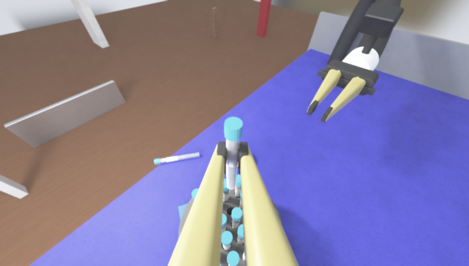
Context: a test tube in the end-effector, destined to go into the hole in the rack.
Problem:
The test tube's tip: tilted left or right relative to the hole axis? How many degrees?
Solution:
0°
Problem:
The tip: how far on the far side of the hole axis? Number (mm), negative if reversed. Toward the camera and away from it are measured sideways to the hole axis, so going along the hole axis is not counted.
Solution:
0.8
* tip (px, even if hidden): (231, 185)
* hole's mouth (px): (230, 211)
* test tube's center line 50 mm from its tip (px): (232, 161)
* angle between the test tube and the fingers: 73°
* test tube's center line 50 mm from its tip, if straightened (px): (232, 161)
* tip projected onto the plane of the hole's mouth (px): (230, 210)
